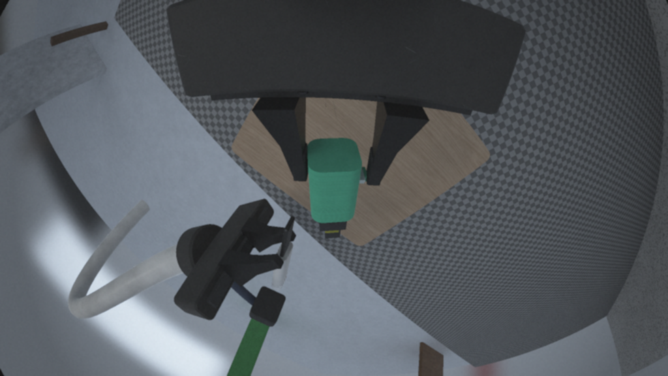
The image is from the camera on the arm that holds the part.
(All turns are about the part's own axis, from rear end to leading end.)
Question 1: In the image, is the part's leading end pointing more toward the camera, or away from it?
away
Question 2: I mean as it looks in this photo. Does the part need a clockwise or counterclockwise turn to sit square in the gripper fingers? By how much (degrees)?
clockwise, 8°
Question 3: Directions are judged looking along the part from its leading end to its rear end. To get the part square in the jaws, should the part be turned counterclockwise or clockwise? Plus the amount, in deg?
counterclockwise, 8°
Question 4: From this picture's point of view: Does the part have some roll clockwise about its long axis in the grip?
no
